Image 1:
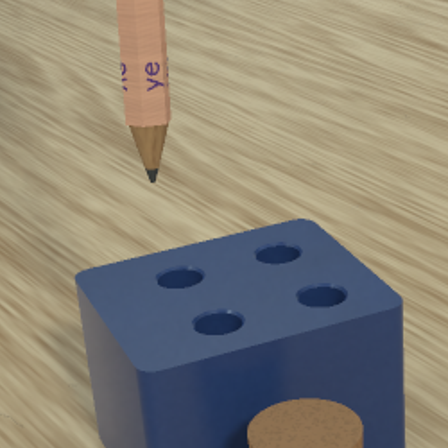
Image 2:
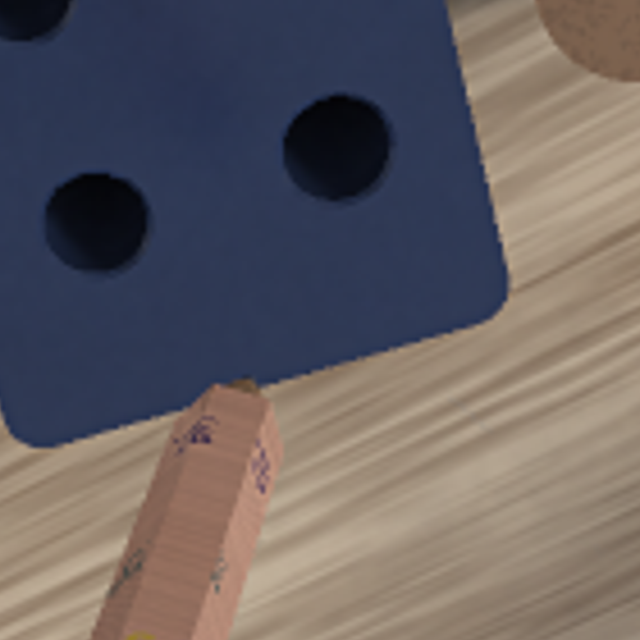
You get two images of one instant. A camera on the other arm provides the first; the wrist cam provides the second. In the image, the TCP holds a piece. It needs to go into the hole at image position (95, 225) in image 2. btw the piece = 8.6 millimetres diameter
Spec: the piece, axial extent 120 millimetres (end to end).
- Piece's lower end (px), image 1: (152, 182)
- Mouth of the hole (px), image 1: (179, 277)
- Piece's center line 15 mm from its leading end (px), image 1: (147, 100)
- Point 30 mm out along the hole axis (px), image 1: (164, 135)
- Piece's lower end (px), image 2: (248, 381)
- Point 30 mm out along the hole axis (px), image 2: (92, 370)
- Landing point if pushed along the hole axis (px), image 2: (237, 255)
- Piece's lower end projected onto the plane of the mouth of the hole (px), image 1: (167, 307)
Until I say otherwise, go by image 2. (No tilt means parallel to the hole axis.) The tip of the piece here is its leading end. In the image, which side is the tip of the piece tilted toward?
Right
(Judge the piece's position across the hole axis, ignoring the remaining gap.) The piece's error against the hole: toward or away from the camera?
Away
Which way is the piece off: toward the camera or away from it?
Away from the camera, 4 mm.
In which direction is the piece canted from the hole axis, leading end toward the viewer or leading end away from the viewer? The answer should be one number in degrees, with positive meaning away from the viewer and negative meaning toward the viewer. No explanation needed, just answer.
3
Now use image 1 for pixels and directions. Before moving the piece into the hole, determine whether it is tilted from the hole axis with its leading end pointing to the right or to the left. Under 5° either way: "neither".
neither
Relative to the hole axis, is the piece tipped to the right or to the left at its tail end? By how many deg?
2° right
